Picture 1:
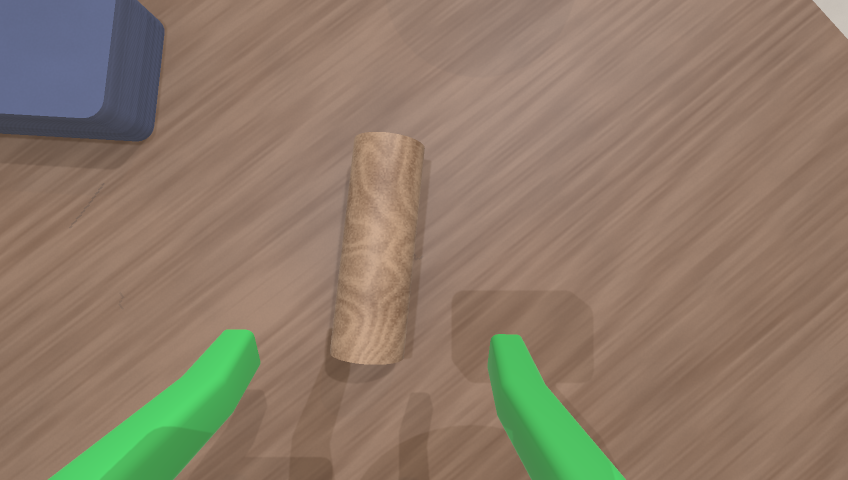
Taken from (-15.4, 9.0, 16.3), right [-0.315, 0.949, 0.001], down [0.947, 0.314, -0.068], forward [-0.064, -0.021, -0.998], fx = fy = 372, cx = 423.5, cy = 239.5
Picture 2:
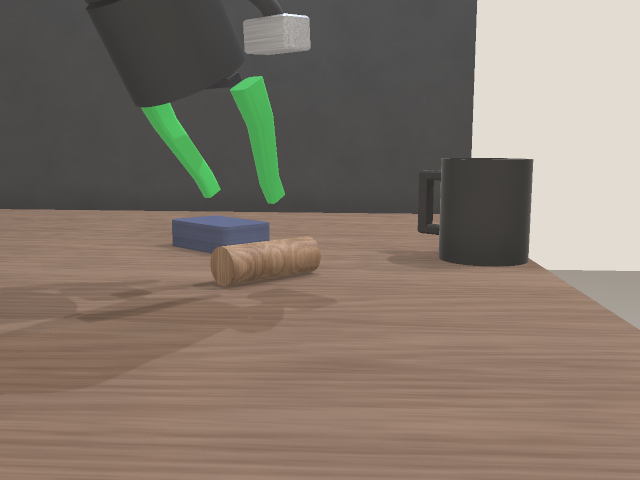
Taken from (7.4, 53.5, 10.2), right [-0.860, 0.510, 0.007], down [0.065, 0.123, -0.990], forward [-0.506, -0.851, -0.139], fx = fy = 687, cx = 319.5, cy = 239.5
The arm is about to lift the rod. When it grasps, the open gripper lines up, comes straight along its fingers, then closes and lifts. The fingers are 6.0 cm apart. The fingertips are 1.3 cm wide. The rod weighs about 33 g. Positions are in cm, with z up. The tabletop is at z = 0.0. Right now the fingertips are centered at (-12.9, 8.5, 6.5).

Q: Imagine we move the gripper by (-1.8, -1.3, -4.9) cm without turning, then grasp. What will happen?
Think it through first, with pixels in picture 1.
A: Open fingertips: (298, 266) and (449, 268)
Their height above the table: 1.6 cm
Way in: clear.
The fingers overlap it by 1.8 cm from their tips.
Width at the pads: 2.8 cm
Once gripped, the pads press on it about 5° from head-on.
Weight: about 33 g
Center of mass: (378, 247)
The pads can hold that.
Answer: It's held firmly, and lifts cleanly.

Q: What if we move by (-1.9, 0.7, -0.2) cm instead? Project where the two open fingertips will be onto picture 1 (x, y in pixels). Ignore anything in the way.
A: (308, 288) and (532, 292)

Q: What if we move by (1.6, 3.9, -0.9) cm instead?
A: (385, 441) and (599, 445)

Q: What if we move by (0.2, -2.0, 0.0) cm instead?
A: (184, 330) and (415, 334)

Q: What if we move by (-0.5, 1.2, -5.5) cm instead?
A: (349, 317) and (496, 319)

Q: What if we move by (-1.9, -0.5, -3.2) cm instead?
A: (305, 270) and (476, 273)

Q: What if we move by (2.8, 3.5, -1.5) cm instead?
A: (359, 466) and (563, 469)
